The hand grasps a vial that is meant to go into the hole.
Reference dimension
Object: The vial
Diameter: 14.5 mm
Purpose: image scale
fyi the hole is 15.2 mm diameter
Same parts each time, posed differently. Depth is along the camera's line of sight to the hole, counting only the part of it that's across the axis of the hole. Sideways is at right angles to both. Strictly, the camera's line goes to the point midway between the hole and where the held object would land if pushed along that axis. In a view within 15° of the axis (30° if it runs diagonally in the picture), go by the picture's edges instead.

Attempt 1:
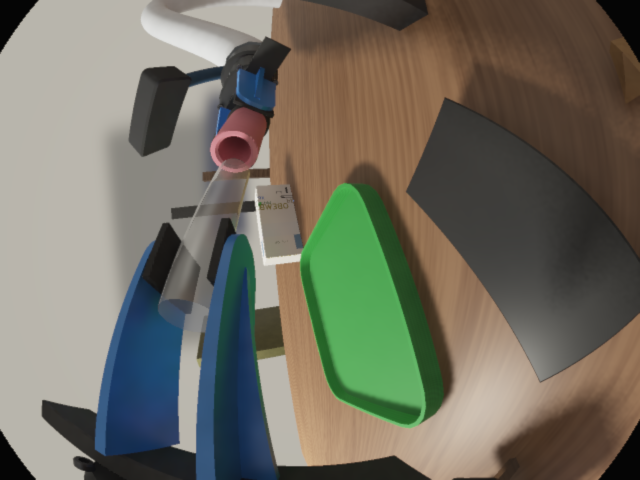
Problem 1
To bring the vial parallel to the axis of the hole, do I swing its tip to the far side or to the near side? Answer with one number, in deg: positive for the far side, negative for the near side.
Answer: -9

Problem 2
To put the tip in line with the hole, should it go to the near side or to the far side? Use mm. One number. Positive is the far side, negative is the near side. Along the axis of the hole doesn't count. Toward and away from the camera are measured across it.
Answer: -7.1
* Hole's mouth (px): (233, 152)
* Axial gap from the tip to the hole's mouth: 4.4 mm

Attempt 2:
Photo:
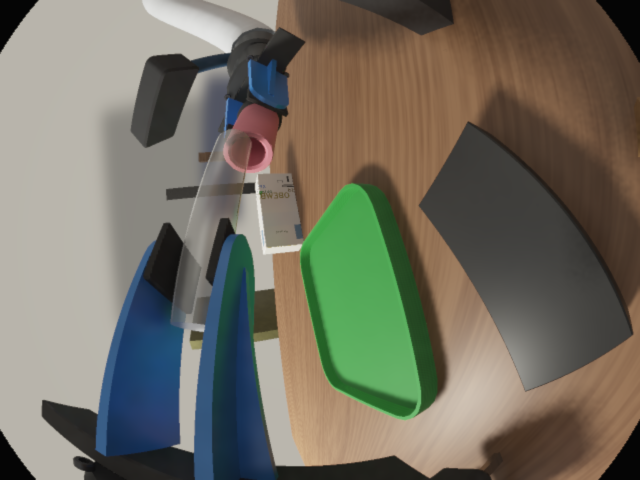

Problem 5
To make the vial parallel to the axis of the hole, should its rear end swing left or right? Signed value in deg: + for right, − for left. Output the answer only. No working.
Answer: -3

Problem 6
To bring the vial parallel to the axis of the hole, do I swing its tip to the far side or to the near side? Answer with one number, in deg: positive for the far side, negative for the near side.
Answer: +4

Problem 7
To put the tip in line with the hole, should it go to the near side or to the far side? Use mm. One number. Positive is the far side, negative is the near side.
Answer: +4.4
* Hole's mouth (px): (247, 153)
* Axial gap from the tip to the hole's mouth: 1.5 mm

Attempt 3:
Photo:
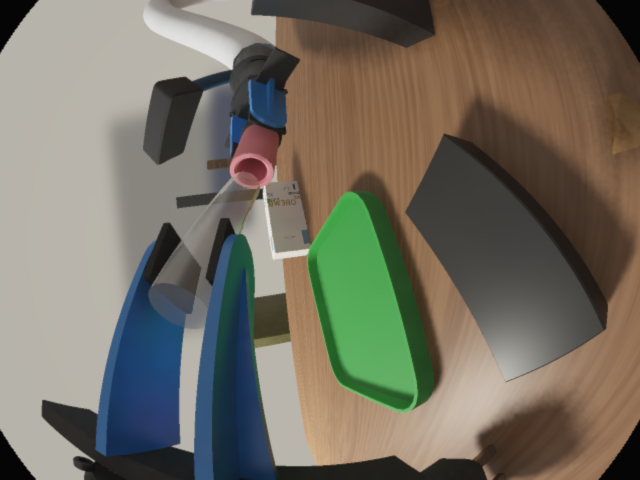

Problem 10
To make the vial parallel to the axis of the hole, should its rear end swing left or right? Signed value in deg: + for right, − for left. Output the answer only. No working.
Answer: +7

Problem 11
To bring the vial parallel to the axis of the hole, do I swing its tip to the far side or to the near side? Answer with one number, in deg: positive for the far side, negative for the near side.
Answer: -19

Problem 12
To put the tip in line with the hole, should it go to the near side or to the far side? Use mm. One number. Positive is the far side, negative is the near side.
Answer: -1.2
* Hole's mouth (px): (251, 171)
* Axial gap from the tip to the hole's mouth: 9.9 mm

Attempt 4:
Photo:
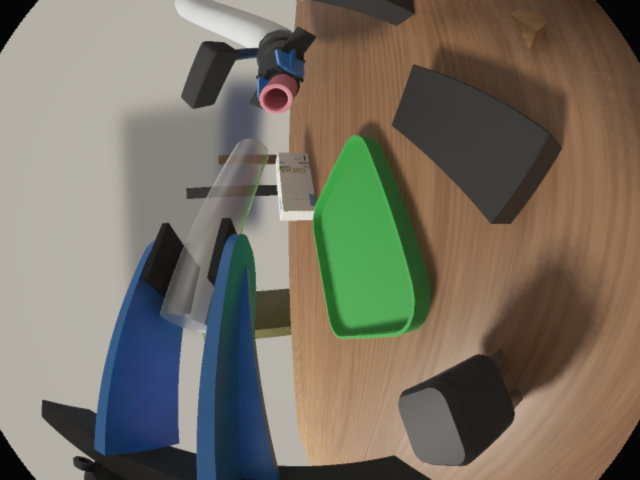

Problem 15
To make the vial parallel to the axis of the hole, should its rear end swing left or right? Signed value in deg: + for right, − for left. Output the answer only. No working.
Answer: +2

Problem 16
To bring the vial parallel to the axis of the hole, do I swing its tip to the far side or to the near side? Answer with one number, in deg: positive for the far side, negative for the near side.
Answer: +2

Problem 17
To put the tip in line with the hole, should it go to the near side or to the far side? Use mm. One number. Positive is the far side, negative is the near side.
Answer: -1.9
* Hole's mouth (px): (276, 99)
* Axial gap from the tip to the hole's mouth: 65.8 mm

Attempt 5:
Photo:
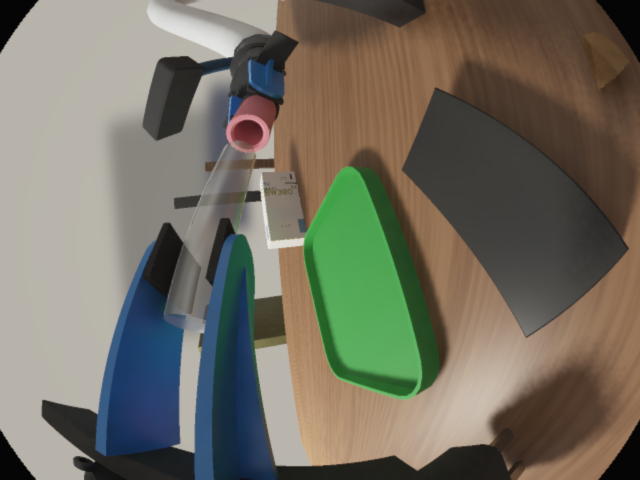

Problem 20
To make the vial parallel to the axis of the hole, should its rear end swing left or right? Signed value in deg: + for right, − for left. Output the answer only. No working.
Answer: 0

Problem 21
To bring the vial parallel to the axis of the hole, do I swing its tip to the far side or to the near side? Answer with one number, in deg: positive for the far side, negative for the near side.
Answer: 0

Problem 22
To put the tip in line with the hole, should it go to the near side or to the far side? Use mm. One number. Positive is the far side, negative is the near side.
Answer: 0.0
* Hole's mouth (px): (247, 134)
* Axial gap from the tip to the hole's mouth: 19.4 mm

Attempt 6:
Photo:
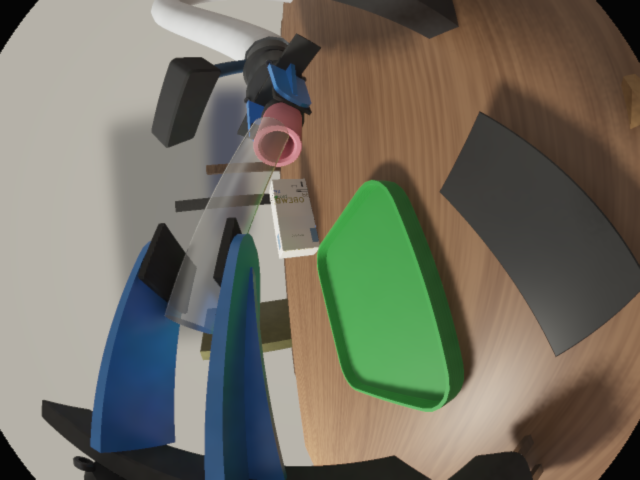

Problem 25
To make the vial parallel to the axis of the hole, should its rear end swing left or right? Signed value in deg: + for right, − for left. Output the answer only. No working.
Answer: +11

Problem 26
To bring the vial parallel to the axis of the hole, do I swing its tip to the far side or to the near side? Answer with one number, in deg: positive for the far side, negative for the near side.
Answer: +19

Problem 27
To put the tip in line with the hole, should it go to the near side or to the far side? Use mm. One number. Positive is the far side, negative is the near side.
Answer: +12.9
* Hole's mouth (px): (277, 146)
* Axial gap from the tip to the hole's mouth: 11.7 mm
